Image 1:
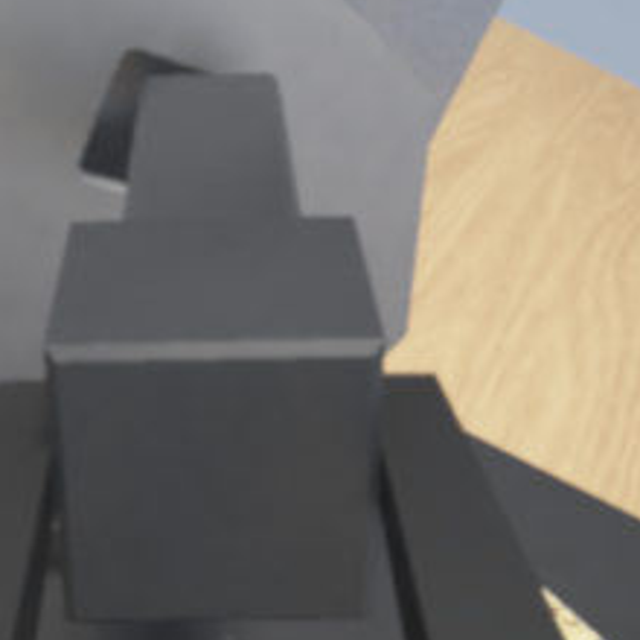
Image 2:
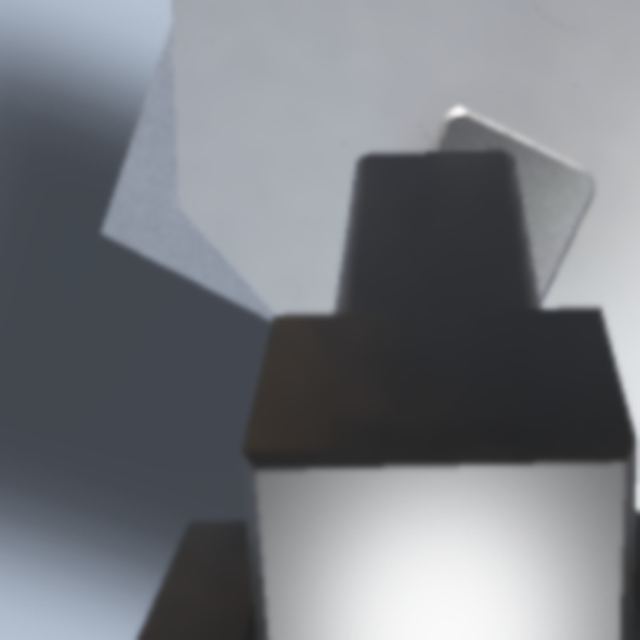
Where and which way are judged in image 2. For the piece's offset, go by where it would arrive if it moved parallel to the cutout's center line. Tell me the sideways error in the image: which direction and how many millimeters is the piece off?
Left, 5.4 mm

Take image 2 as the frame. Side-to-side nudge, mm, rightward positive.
5.4 mm

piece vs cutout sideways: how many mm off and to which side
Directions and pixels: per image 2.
5.4 mm, left

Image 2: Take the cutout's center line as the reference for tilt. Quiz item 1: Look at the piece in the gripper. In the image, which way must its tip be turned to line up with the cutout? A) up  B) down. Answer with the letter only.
B

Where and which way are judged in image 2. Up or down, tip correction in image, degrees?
Down 6°

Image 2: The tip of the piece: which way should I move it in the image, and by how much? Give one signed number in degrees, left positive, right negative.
-15°

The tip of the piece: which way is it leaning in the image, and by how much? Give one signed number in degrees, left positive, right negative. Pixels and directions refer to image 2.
15°

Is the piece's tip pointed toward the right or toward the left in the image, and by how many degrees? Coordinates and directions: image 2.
Toward the left, 15°

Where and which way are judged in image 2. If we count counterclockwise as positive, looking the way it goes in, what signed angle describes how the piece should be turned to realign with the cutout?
-24°

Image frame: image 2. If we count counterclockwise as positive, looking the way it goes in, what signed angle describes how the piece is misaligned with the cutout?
24°

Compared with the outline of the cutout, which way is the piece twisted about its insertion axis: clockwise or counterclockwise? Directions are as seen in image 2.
It's twisted counterclockwise.
